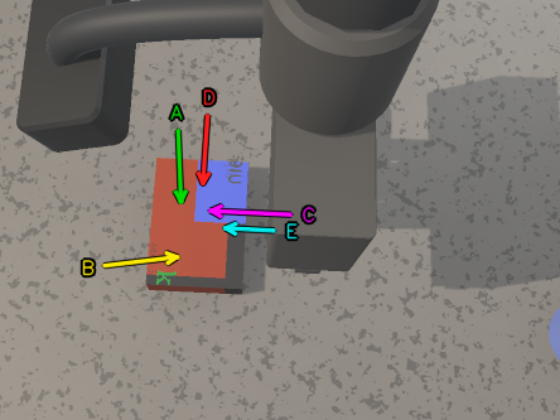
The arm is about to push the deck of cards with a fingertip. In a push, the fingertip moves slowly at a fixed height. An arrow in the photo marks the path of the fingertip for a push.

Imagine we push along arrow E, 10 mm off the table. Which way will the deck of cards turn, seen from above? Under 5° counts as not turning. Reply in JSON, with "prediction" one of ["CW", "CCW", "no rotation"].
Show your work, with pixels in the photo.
The push goes from [273, 230] to [225, 228].
In the photo, it goes mostly left.
The center of mass is at [199, 225].
The push's line passes through the center of mass.
Pushing left, through the center of mass, slides it with almost no turn.
Answer: {"prediction": "no rotation"}
